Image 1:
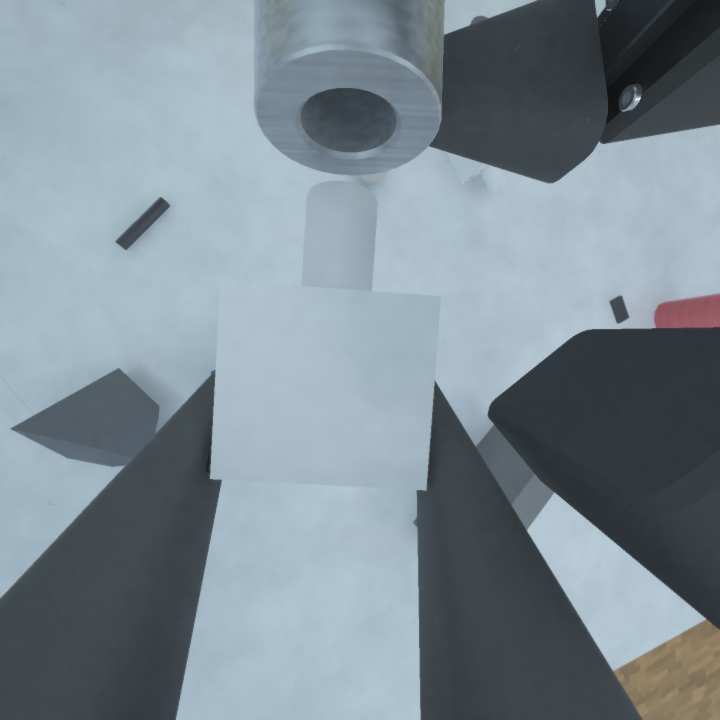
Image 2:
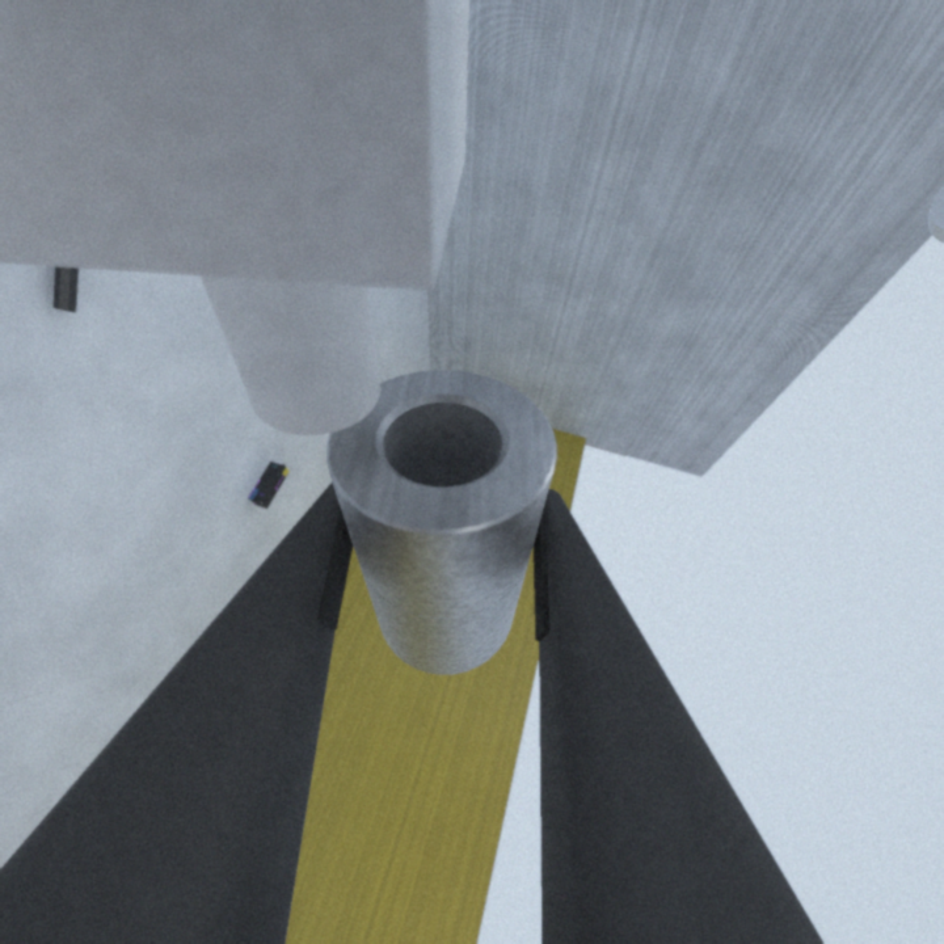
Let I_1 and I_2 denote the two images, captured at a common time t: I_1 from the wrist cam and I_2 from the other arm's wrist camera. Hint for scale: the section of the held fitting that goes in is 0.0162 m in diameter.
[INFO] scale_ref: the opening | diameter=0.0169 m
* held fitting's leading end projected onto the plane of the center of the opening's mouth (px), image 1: (343, 177)
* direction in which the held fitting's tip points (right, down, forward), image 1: [0.07, -1.00, -0.04]
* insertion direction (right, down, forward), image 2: [-0.04, 0.66, 0.75]
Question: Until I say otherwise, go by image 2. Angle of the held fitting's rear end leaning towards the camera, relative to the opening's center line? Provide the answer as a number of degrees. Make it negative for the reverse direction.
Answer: -3
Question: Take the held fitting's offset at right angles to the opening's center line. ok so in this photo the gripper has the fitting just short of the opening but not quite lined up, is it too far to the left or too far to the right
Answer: too far to the left
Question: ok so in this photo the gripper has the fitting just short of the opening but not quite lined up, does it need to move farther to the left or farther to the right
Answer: farther to the right
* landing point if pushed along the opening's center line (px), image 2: (327, 423)
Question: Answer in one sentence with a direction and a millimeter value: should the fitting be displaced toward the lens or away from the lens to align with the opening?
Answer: It should be displaced 6 mm toward the lens.
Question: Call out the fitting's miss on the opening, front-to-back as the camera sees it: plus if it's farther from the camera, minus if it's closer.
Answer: +6 mm
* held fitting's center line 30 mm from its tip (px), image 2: (243, 102)
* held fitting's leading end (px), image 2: (319, 397)
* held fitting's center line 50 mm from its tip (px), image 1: (328, 415)
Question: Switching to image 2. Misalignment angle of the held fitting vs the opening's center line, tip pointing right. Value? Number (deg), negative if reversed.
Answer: -1
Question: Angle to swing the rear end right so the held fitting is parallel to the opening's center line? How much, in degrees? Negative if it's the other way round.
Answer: -1
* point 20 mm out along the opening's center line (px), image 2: (440, 298)
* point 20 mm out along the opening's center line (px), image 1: (346, 244)
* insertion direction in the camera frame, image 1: [0.02, -1.00, -0.05]
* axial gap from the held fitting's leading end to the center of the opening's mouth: 5 mm
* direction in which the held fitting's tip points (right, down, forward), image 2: [-0.05, 0.69, 0.72]
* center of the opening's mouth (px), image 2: (443, 436)
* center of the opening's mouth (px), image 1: (348, 129)
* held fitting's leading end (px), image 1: (342, 198)
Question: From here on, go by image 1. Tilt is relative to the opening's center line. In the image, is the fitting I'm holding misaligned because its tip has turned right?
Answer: Yes
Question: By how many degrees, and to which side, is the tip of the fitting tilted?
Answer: 3° to the right
